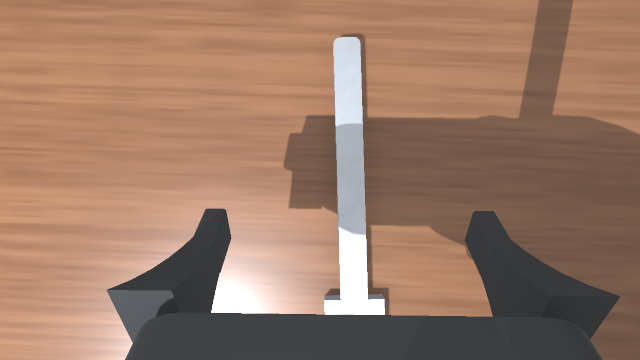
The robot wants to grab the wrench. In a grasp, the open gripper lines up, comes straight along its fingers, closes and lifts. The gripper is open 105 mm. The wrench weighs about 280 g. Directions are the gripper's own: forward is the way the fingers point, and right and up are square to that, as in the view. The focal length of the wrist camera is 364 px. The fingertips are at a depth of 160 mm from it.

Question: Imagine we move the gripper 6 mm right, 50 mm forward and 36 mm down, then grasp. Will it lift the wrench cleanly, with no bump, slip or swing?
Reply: Yes.

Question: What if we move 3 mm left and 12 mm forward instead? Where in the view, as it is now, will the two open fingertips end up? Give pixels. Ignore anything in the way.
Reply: [227, 207] and [453, 209]

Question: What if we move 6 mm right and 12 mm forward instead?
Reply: [248, 206] and [473, 208]

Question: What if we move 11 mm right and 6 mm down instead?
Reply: [254, 233] and [489, 236]

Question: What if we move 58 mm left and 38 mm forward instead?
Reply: [136, 175] and [334, 176]

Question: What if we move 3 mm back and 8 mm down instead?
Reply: [229, 242] and [465, 244]

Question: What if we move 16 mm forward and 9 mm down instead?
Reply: [238, 215] and [453, 217]

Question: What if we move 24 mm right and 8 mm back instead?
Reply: [282, 236] and [532, 239]

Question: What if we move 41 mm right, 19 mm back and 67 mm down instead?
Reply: [321, 352] and [534, 355]
